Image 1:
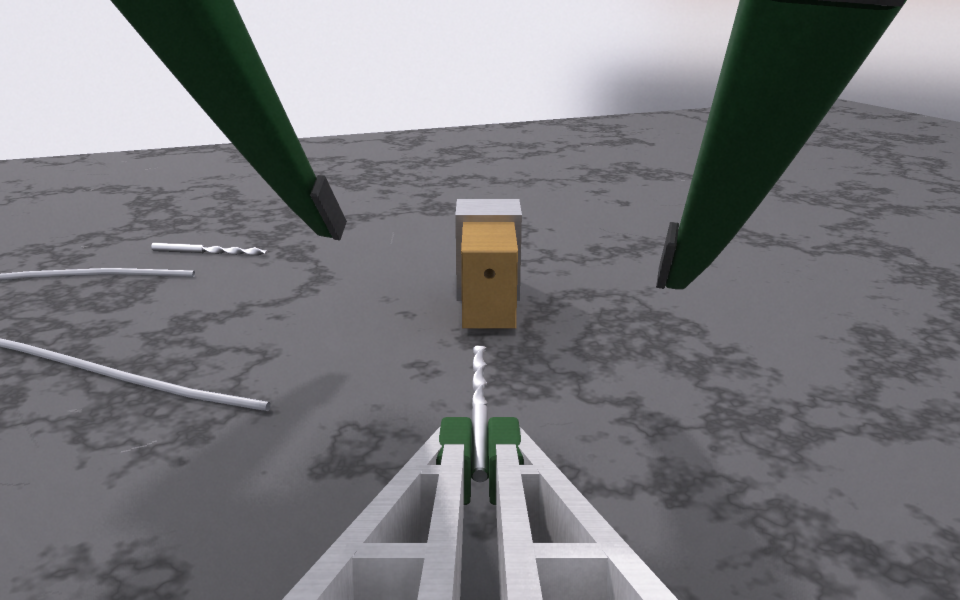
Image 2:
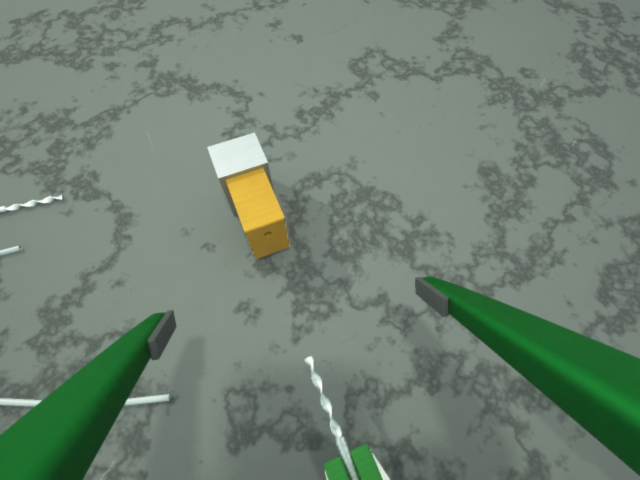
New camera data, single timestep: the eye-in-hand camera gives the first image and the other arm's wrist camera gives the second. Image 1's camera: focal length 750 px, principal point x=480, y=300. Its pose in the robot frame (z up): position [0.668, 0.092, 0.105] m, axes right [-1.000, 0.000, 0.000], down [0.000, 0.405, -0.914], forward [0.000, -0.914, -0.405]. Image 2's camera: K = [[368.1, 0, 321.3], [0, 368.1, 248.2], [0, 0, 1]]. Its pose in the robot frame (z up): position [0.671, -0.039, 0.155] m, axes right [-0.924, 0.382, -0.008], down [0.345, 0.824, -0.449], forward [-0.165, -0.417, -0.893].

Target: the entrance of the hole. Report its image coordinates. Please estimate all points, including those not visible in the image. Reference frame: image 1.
x=489, y=274

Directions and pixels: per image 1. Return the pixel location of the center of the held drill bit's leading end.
x=479, y=348

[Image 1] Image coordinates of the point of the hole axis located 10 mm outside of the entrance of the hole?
x=490, y=287

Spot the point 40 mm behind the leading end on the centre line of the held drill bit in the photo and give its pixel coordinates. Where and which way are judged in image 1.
x=479, y=449

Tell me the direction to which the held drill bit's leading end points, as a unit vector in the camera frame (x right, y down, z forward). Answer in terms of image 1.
[0.00, -0.40, 0.91]

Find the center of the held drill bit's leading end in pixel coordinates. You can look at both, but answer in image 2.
x=308, y=357

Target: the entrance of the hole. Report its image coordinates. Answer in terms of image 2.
x=267, y=234

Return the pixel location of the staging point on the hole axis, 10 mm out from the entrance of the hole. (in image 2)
x=275, y=254

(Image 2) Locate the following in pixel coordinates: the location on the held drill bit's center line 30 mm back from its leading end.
x=343, y=448

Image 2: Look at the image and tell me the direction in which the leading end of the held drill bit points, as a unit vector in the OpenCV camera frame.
[-0.38, -0.82, 0.42]

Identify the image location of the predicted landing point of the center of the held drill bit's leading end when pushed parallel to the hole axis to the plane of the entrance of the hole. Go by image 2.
x=259, y=233

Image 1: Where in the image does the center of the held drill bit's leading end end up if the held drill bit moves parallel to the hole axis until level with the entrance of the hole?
x=479, y=265

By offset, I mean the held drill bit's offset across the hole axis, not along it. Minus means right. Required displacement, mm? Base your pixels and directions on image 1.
-3 mm

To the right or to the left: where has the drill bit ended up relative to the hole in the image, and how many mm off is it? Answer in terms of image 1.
To the left, 3 mm

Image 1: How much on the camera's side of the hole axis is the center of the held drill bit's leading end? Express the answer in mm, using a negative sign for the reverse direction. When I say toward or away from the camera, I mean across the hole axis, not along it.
3

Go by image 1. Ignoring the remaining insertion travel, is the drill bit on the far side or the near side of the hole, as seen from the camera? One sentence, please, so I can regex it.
It is on the near side.

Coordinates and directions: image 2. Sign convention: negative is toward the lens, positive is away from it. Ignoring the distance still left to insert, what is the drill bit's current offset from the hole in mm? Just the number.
-3

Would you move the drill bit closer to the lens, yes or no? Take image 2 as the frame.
No
